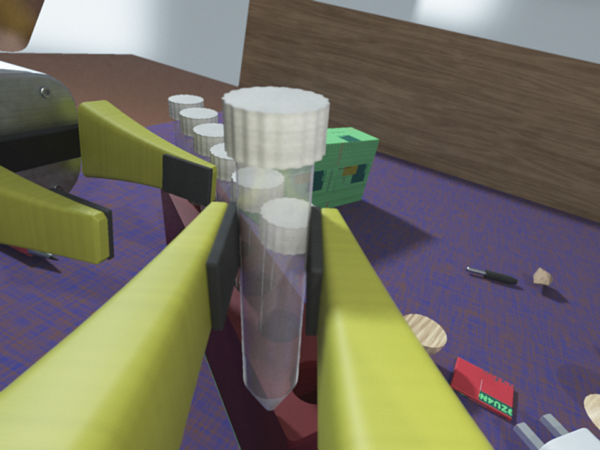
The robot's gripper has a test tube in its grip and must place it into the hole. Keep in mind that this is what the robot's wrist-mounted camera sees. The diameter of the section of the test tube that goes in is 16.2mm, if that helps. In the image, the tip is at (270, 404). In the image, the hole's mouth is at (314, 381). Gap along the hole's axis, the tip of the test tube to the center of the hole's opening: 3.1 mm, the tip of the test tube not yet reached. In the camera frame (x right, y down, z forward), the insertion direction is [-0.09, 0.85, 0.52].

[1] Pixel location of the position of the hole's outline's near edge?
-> (312, 404)

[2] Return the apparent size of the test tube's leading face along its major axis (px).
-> 13

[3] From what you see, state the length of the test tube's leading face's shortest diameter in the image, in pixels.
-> 12

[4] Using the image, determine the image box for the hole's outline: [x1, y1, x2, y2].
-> [289, 360, 339, 404]

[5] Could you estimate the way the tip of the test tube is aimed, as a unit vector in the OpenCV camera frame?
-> [-0.05, 0.85, 0.52]

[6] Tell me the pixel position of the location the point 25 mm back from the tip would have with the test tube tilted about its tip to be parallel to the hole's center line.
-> (274, 351)

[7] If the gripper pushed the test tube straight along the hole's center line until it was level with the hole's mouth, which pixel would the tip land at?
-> (269, 410)

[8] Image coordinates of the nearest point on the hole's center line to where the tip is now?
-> (315, 375)

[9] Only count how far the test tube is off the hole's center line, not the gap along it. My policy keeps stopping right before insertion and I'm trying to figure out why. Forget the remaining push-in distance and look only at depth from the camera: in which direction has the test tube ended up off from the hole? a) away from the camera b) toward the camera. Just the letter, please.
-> b

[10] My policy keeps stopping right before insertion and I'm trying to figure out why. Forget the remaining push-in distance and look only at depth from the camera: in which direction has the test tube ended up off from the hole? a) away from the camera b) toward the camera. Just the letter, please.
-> b

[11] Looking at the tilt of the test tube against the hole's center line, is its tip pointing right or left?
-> right

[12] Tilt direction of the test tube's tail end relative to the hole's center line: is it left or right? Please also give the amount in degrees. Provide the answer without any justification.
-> 2° left
